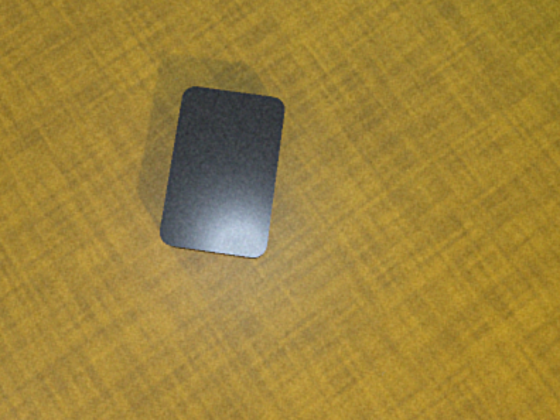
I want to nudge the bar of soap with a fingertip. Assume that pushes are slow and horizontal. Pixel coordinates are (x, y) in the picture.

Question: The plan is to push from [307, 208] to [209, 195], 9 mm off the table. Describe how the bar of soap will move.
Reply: It slides, and turns clockwise by about 30° (seen from above).

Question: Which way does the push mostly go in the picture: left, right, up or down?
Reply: left
